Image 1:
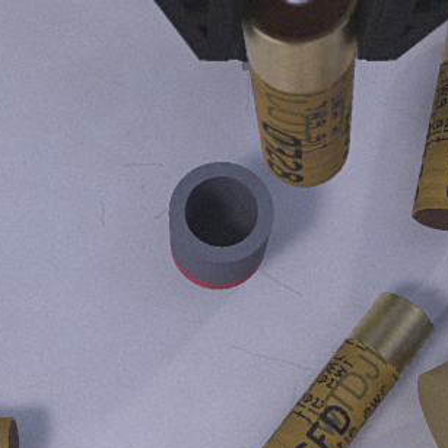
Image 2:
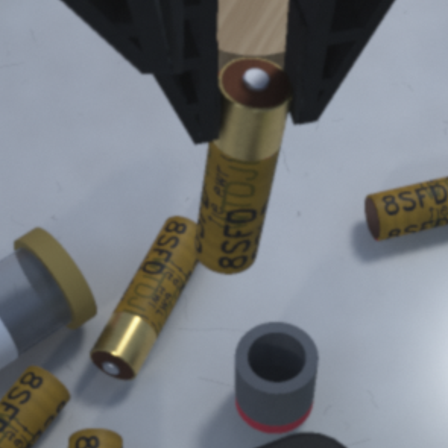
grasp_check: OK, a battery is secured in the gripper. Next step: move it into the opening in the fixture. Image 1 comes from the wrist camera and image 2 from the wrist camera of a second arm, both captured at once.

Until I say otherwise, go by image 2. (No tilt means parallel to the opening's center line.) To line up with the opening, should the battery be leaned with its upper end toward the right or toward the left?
Its upper end should be leaned toward the left.
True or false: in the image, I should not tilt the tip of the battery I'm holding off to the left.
True
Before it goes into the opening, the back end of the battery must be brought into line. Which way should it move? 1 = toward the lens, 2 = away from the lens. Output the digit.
1
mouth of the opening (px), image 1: (221, 211)
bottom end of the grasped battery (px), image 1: (305, 146)
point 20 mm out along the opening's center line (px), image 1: (225, 177)
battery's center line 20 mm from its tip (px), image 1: (303, 95)
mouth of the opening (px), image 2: (276, 357)
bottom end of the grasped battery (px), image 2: (225, 250)
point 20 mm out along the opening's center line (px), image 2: (279, 315)
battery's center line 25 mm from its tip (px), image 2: (239, 174)
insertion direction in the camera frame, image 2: [-0.03, 0.49, 0.87]
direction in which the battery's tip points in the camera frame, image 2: [-0.16, 0.53, 0.84]
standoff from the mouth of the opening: 45.3 mm
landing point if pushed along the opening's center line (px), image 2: (227, 354)
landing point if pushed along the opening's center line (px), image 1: (280, 230)
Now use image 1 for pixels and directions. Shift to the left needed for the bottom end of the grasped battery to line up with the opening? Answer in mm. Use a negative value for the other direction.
+12.8
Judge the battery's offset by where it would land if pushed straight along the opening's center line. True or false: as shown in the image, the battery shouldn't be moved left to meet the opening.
False
